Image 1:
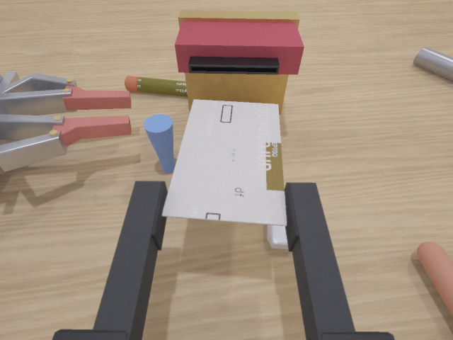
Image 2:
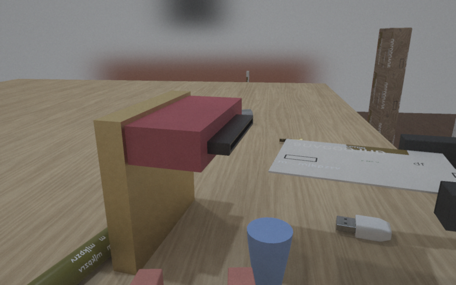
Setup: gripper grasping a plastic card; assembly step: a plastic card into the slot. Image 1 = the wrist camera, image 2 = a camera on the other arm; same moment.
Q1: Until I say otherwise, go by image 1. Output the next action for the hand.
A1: Tilt the plastic card's rear end 4 deg right, pivoting on its tip. Move the plastic card 1 mm left and 11 mm closer to the camera. Then guide it straight in.

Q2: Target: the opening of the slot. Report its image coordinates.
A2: (233, 69)

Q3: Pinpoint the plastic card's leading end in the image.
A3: (235, 102)

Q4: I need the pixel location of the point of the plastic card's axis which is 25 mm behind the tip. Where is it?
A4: (233, 127)

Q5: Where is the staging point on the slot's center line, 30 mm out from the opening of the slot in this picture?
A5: (233, 96)

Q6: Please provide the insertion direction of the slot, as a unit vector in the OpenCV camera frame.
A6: [0.02, -0.76, 0.65]

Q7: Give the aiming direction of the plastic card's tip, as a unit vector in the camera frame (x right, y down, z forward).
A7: [0.08, -0.76, 0.65]

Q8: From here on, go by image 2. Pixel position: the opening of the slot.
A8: (243, 132)

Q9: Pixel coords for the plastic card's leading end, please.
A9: (278, 153)

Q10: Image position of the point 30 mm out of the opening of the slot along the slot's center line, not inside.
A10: (298, 136)

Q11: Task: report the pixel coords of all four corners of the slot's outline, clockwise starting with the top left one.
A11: (252, 118), (252, 122), (230, 151), (230, 145)

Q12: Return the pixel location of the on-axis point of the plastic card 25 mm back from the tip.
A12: (325, 158)

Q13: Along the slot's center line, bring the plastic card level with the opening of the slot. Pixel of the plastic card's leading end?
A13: (243, 150)

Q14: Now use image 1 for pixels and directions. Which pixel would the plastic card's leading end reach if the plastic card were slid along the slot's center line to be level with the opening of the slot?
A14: (235, 84)

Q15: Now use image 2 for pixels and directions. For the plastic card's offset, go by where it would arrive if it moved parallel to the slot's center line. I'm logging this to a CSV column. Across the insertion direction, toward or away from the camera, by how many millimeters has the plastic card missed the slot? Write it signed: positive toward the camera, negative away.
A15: -5

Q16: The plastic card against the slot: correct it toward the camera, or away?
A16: toward the camera
